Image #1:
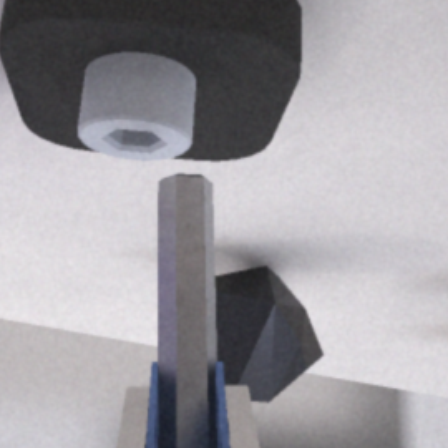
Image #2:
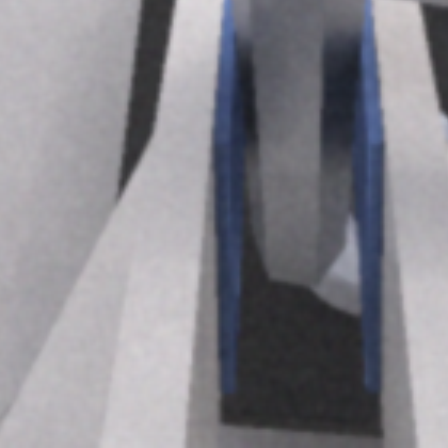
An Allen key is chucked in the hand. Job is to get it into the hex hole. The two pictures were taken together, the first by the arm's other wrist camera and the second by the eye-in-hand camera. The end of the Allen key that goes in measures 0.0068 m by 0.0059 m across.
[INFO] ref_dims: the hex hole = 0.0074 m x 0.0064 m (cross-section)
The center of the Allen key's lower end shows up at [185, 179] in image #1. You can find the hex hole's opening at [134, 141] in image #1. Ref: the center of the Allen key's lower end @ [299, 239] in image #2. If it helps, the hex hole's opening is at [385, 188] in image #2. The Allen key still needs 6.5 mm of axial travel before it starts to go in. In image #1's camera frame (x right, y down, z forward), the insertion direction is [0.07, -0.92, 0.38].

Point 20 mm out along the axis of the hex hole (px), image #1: [119, 293]
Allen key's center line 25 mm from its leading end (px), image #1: [187, 395]
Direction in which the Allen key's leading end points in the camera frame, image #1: [-0.01, -0.95, 0.32]
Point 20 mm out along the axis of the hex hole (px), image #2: [420, 118]
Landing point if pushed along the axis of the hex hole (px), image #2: [292, 257]
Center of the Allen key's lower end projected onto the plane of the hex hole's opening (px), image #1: [189, 130]
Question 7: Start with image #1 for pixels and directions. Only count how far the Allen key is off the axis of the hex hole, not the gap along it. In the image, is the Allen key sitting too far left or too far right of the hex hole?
Right
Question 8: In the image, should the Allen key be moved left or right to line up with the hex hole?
Left
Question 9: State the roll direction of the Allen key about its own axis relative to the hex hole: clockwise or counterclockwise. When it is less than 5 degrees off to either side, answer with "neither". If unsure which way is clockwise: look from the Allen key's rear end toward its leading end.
Clockwise
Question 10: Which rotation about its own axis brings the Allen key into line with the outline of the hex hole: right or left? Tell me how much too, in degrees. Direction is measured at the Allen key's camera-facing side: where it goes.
Left, 6.4 degrees
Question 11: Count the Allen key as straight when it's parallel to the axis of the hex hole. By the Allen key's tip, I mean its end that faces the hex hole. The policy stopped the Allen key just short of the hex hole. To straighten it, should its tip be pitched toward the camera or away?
Its tip should be pitched away from the camera.
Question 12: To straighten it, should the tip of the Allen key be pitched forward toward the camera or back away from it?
The tip should be pitched back away from the camera.
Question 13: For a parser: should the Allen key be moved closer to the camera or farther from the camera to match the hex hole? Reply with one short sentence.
It should be moved farther from the camera.
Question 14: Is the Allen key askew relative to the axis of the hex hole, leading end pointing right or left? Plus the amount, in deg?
Left, 4.5 degrees
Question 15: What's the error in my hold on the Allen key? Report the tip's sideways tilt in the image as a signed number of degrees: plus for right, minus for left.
-4.5°
